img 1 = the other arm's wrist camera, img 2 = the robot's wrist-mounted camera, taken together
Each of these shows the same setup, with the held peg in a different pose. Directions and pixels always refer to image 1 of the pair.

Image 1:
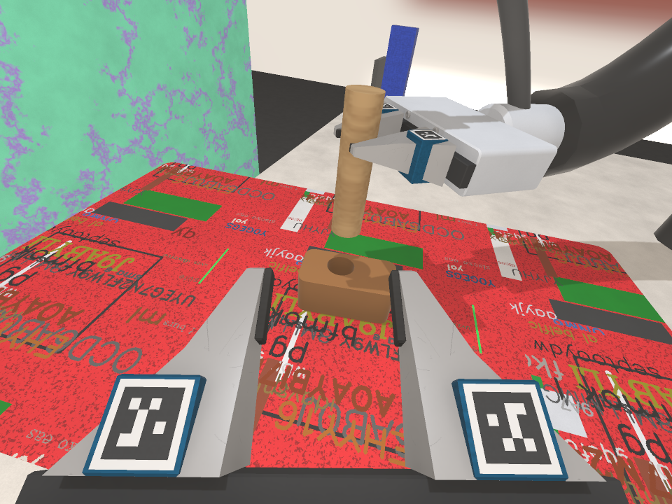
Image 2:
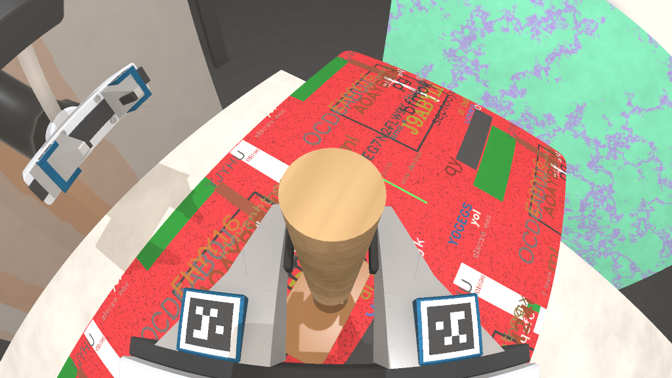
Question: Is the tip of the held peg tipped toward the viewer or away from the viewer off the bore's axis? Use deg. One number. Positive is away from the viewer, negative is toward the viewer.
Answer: 0.0

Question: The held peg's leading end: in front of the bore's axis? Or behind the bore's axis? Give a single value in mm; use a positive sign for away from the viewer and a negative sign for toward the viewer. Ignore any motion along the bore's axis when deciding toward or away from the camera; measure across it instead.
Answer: 0.0

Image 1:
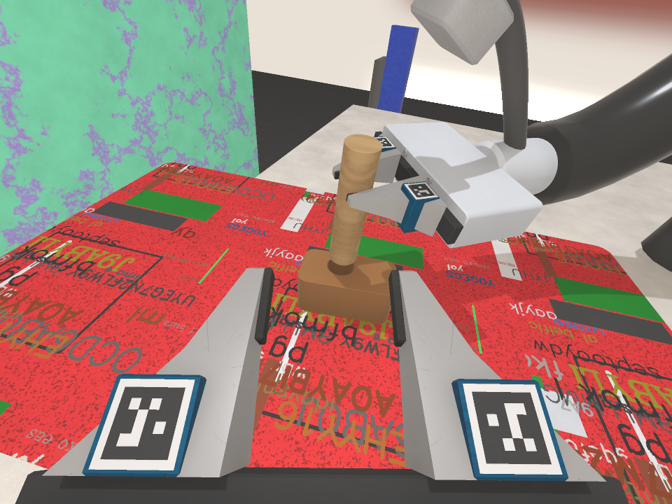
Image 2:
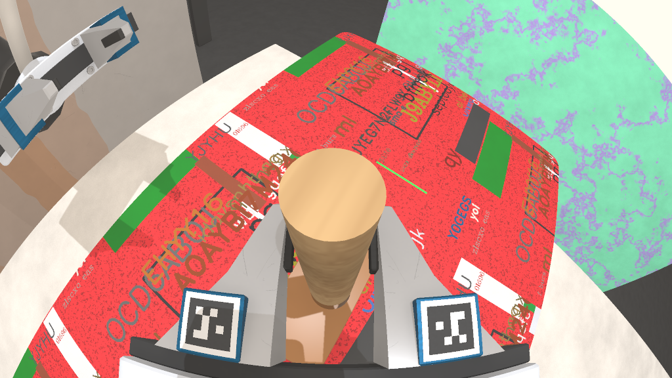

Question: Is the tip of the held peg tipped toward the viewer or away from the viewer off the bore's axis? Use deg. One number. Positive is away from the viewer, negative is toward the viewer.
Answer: 7.2

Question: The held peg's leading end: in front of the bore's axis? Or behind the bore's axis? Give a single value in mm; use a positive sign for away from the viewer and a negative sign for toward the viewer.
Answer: -1.8
